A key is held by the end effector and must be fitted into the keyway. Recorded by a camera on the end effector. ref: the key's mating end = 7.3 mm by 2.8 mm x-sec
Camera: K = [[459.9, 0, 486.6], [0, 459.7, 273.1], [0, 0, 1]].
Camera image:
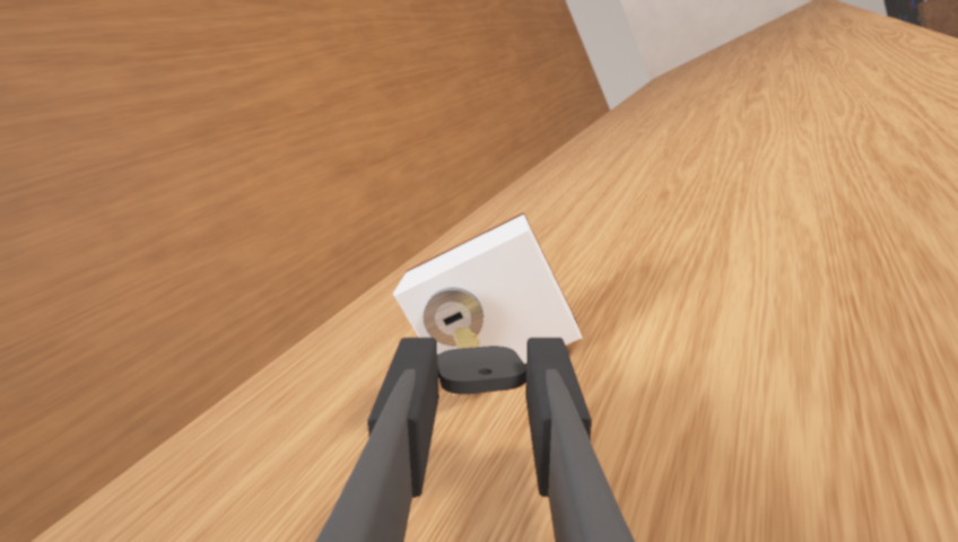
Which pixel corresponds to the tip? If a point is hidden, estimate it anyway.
(462, 330)
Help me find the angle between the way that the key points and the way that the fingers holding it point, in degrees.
13°
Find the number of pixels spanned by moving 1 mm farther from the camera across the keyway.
2.5
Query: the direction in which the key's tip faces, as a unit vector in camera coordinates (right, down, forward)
[-0.20, -0.19, 0.96]
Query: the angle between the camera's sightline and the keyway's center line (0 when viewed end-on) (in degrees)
23°
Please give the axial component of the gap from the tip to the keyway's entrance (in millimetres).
5.6 mm
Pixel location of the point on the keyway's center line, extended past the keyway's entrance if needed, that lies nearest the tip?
(451, 324)
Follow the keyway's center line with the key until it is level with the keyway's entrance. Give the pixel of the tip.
(463, 324)
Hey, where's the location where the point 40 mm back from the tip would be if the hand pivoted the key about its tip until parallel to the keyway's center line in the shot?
(453, 390)
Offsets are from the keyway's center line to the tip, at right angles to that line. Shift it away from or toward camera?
Toward
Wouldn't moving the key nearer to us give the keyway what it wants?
Yes
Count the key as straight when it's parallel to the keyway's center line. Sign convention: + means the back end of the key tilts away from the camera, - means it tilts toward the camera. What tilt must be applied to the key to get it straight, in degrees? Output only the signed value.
+8
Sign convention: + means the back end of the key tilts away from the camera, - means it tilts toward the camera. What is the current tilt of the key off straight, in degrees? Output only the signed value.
-8
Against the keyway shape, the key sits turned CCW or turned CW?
CW
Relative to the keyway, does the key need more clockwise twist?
No.
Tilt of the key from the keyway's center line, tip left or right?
left
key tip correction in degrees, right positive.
11
